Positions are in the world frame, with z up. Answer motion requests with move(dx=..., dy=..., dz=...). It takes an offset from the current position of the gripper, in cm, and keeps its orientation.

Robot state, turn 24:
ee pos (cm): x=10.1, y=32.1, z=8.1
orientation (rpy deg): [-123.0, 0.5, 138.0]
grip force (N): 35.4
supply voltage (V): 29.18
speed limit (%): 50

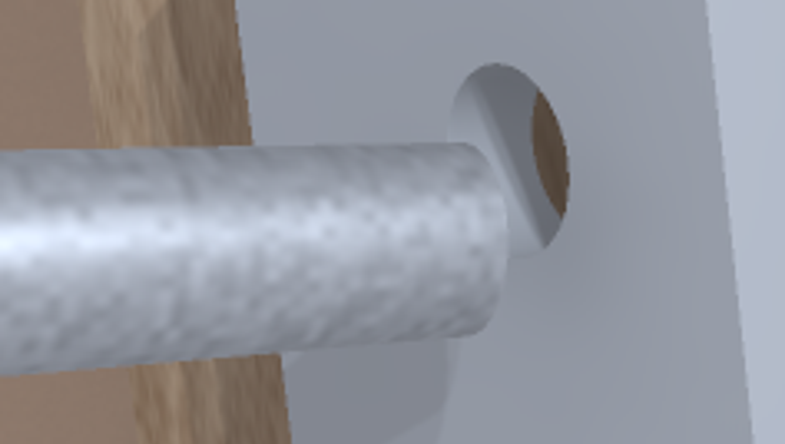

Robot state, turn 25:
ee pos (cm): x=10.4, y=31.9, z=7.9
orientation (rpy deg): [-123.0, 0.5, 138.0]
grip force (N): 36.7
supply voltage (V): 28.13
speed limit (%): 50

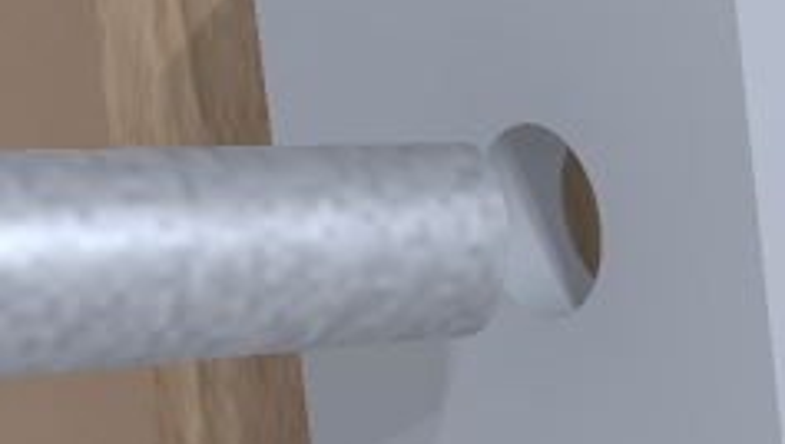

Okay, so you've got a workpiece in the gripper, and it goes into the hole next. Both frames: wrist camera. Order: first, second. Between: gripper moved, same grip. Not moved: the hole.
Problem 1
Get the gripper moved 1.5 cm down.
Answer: move(dx=0.0, dy=0.0, dz=-1.5)
